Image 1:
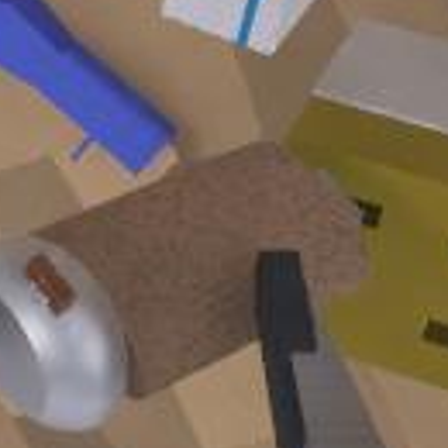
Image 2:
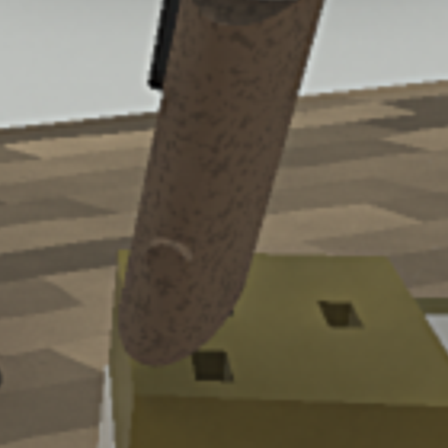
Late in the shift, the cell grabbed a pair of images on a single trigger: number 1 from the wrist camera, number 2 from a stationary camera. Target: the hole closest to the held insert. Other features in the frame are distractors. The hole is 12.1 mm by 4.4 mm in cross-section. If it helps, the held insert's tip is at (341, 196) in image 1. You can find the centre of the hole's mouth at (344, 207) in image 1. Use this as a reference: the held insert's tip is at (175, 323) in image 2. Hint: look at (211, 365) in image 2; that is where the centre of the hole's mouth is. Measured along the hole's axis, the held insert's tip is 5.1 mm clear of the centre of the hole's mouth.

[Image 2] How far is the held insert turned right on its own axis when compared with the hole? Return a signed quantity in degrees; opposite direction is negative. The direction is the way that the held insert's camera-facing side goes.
-18

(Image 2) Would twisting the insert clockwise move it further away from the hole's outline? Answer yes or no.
Yes

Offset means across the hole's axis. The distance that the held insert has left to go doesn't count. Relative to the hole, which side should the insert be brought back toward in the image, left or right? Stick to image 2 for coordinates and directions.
Right

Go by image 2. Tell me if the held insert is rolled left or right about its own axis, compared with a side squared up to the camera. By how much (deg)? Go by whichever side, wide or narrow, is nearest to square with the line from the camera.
9° left

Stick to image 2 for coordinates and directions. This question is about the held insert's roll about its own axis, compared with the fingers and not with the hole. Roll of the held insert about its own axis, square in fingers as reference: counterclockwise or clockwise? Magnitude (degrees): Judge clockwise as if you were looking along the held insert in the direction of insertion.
19° clockwise

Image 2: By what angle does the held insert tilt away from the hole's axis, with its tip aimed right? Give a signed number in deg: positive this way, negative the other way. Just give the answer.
-6

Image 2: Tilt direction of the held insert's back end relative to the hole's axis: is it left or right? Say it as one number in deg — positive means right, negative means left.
+6

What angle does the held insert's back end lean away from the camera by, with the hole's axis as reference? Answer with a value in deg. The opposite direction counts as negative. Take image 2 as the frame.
-28

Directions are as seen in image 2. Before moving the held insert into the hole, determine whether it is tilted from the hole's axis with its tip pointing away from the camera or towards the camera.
Away
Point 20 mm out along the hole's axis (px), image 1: (312, 268)
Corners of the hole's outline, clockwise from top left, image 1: (312, 185), (382, 206), (377, 229), (307, 208)
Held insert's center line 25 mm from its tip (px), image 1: (225, 249)
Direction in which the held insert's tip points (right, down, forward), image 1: [0.82, -0.35, 0.46]
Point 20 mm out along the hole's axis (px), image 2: (230, 197)
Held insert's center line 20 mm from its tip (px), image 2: (207, 192)
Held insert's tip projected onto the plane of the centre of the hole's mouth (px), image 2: (171, 364)
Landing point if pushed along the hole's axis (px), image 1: (348, 182)

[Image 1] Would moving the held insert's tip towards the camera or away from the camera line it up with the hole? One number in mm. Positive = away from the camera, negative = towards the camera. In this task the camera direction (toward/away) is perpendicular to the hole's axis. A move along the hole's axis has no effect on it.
+4.5
